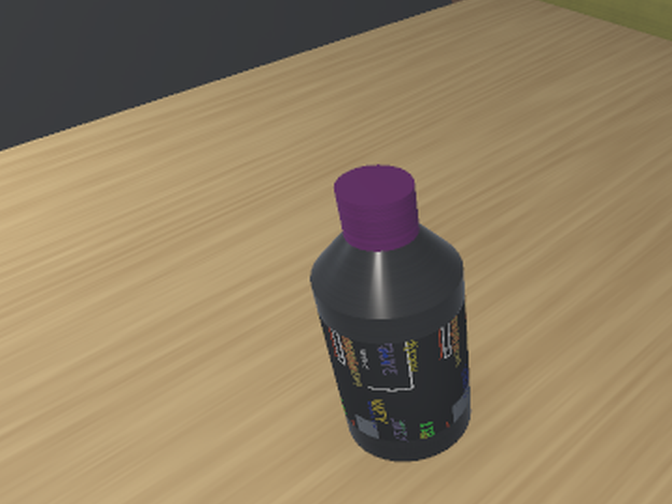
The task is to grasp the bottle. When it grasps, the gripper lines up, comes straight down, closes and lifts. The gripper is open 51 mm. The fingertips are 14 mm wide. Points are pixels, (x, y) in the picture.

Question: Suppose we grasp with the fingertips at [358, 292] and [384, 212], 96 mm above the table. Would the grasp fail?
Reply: No.
